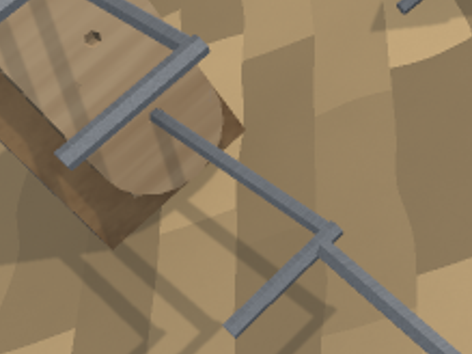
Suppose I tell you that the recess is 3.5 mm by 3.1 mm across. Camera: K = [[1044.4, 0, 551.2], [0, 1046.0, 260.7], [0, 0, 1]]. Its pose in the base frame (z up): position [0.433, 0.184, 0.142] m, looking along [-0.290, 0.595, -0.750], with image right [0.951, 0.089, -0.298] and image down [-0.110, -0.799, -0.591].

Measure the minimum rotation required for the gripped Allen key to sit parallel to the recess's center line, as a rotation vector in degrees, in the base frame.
[-2, -2, 4]

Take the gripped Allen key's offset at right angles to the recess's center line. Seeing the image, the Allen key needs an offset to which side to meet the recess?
The right

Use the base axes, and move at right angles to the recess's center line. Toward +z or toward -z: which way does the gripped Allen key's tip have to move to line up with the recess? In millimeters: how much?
+z, 6.2 mm

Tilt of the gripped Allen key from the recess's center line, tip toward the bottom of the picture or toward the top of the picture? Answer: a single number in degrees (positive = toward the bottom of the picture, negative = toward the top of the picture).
-4

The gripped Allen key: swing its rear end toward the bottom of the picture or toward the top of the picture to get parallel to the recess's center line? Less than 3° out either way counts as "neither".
Up

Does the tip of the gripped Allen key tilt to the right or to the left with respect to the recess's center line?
Right

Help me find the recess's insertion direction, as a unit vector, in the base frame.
[-0.79, 0.61, 0.00]

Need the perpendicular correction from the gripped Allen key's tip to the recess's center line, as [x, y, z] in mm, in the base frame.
[3.8, 5.0, 6.2]

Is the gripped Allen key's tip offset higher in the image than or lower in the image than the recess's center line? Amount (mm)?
Lower, 8.2 mm

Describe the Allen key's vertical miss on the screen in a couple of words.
Too far down
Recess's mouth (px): (92, 39)
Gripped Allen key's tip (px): (324, 249)
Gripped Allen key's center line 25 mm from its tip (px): (425, 337)
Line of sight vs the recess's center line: 28°
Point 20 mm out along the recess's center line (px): (141, 70)
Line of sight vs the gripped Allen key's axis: 45°
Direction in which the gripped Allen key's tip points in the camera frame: [-0.66, -0.48, 0.58]

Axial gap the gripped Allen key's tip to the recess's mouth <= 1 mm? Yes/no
No
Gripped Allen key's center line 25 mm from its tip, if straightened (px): (430, 323)
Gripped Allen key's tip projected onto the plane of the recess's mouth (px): (87, 83)
